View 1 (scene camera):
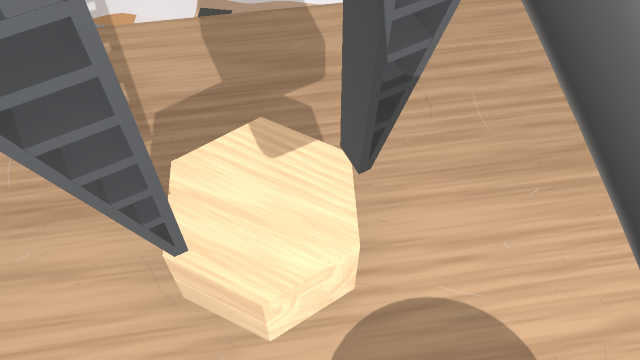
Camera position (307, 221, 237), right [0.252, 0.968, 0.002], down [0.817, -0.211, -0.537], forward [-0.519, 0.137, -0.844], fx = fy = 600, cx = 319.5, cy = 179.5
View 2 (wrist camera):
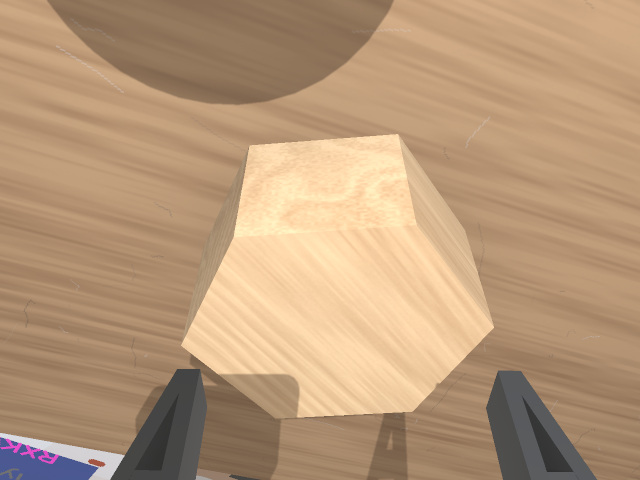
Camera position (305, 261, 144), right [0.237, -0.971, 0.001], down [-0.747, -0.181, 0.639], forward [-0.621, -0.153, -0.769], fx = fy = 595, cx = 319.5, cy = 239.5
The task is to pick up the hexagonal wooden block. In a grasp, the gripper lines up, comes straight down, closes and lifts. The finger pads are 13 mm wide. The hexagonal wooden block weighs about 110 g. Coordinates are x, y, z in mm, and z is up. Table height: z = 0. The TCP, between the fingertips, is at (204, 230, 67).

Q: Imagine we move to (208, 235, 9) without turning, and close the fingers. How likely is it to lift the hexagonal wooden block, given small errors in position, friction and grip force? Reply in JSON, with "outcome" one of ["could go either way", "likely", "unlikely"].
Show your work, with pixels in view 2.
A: Open fingertips: (220, 206) and (435, 208)
Their height above the table: 9 mm
Way in: a finger hits the hexagonal wooden block at (451, 304).
Answer: {"outcome": "unlikely"}

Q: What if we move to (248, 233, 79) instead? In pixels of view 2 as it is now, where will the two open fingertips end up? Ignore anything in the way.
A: (206, 281) and (611, 283)

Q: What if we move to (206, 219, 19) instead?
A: (271, 247) and (493, 249)
